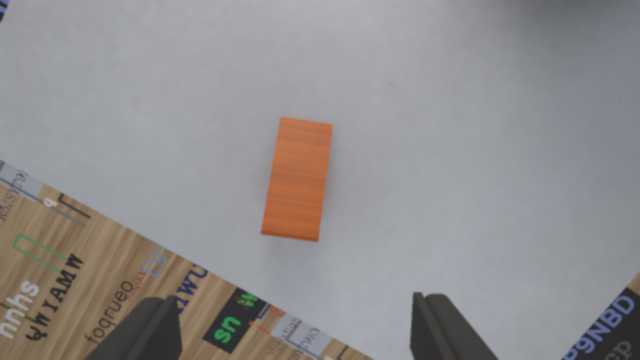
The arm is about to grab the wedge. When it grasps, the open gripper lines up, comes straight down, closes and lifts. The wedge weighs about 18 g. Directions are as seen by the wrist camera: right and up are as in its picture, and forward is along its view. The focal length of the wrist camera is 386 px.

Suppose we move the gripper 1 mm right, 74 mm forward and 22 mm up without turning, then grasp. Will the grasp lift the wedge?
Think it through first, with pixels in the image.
Open fingertips: [243, 212] and [374, 211]
Their height above the table: 20 mm
Way in: clear.
The fingers overlap it by 11 mm from their tips.
Width at the pads: 24 mm
Once gripped, the pads press on it head-on.
Weight: about 18 g
Center of mass: [297, 187], 11 mm horizontally from the middle of where it's gripped
The pads can hold that.
Answer: Yes.
